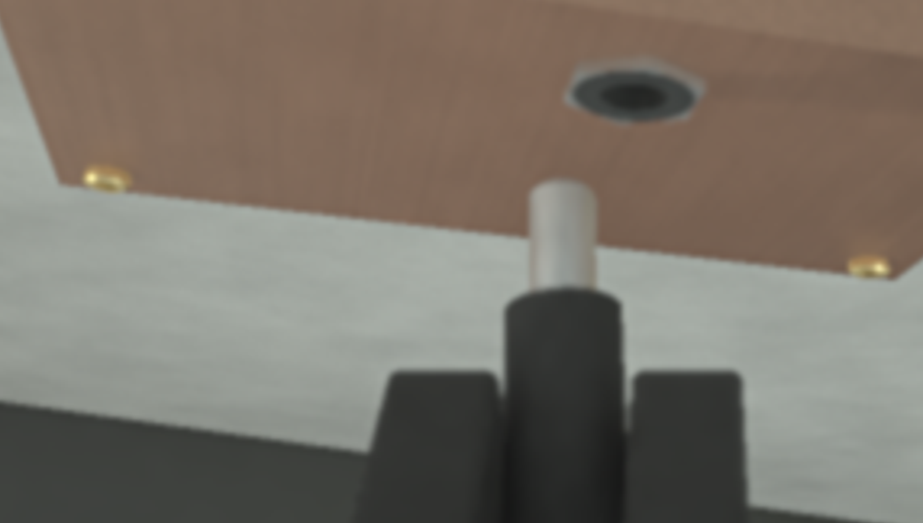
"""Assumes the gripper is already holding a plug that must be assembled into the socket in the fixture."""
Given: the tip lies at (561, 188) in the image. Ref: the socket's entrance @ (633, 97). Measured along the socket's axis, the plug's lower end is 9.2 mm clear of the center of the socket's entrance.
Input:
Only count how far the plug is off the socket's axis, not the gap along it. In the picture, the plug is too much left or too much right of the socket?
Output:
Too much left
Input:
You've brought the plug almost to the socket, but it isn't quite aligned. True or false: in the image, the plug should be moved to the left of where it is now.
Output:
False
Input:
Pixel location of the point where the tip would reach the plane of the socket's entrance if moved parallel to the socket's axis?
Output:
(569, 89)
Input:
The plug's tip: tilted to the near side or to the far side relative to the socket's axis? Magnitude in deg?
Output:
far side, 7°
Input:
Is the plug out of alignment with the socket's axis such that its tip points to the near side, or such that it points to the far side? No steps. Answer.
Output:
far side
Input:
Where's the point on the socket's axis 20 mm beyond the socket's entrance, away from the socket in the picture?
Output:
(621, 319)
